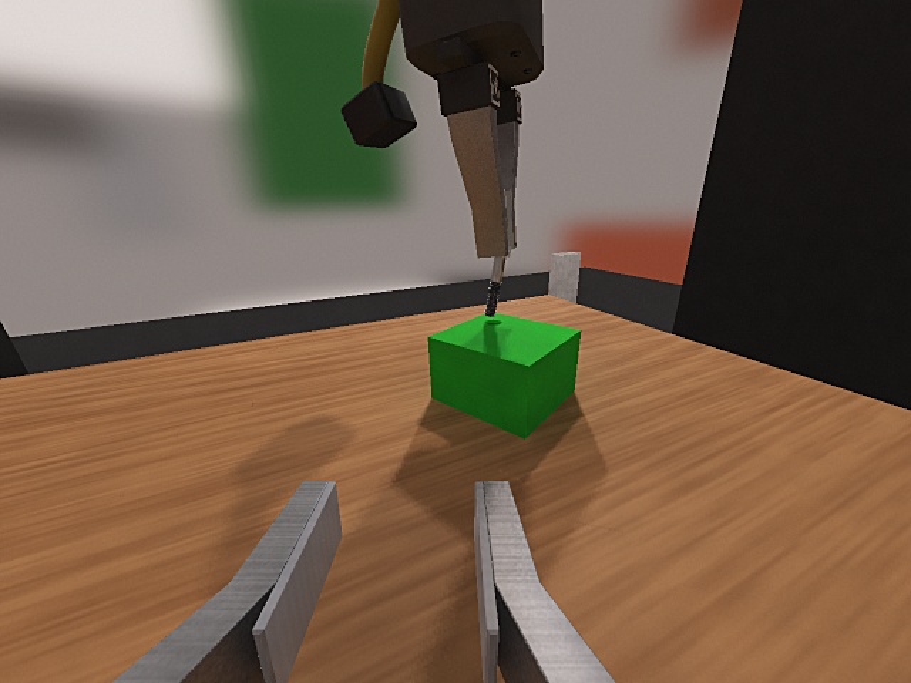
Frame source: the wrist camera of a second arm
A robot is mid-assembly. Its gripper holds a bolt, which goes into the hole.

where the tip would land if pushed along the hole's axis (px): (489, 321)
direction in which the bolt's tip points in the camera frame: [-0.14, 0.94, 0.31]
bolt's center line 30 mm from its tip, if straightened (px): (490, 272)
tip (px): (489, 315)
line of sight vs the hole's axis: 71.7 degrees
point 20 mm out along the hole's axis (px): (493, 294)
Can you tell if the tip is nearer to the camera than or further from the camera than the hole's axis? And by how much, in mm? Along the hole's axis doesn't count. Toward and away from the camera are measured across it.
Can't tell exactly from this view: somewhere between 4.0 mm nearer and 10.0 mm further. I'd look again from closer, or from another side.
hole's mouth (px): (493, 322)
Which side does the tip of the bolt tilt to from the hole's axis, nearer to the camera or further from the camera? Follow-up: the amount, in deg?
nearer, 4.3 degrees
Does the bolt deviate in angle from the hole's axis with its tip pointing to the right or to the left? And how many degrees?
left, 9.5 degrees
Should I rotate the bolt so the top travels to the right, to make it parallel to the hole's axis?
no
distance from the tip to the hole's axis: 3.0 mm
